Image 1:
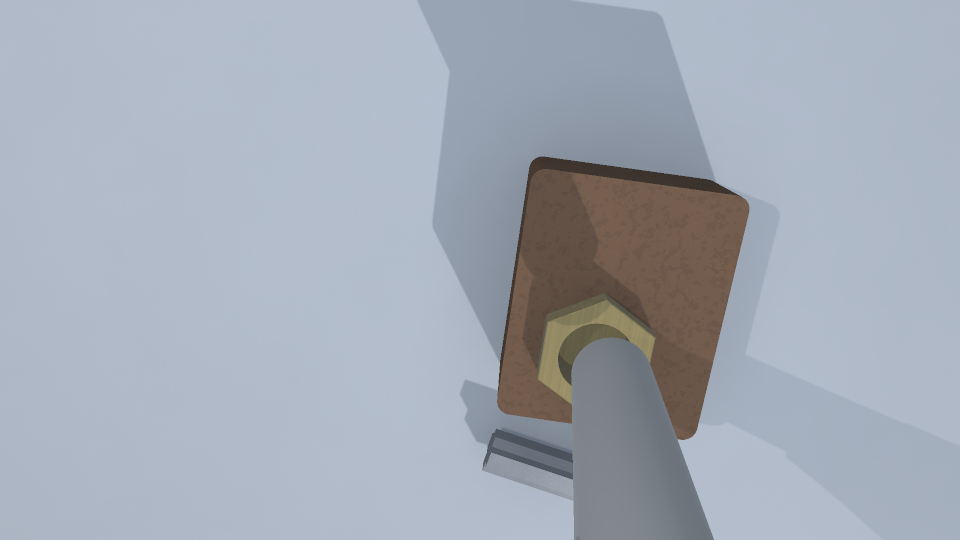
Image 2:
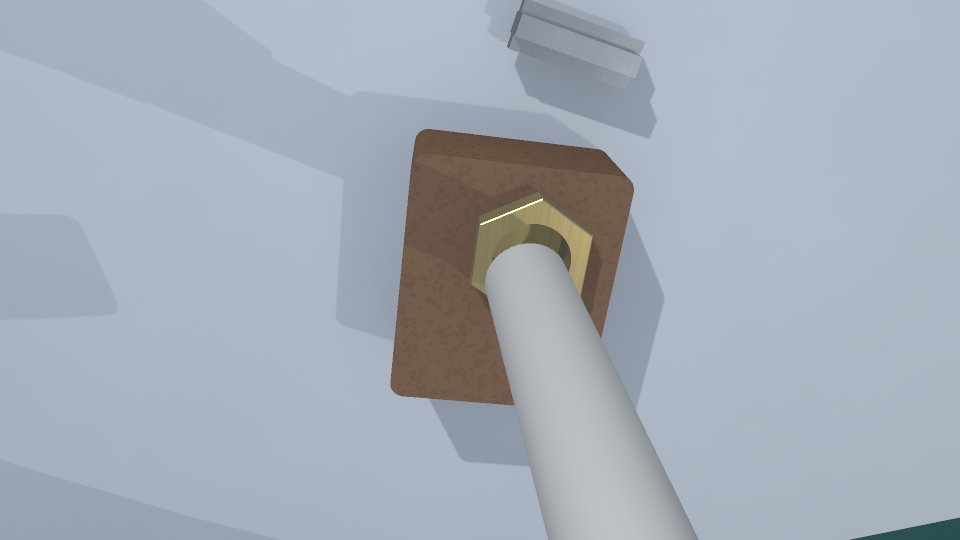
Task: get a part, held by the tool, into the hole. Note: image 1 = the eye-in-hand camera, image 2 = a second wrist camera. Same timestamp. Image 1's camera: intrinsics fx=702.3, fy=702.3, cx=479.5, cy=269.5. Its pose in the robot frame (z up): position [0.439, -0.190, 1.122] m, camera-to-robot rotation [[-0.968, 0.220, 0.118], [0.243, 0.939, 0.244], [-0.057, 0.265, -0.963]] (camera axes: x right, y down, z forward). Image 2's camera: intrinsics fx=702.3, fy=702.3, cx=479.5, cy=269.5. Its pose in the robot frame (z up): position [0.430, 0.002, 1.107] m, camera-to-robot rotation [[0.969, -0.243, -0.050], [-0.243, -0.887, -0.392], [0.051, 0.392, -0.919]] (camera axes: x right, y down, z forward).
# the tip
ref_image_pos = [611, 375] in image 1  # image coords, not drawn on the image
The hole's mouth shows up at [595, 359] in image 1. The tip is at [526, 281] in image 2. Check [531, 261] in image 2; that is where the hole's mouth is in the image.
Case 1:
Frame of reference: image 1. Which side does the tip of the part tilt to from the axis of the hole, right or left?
right
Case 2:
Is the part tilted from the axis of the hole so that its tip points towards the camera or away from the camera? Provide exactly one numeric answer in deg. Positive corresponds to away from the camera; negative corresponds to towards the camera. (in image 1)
5.5
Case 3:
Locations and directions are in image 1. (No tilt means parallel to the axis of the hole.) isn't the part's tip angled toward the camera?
no
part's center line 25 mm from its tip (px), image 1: [616, 404]
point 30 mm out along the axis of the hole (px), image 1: [605, 396]
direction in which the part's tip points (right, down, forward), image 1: [0.12, -0.19, 0.98]
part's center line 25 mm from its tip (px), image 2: [541, 323]
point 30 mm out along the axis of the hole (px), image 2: [543, 300]
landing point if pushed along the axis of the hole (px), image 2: [521, 262]
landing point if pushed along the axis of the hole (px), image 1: [606, 358]
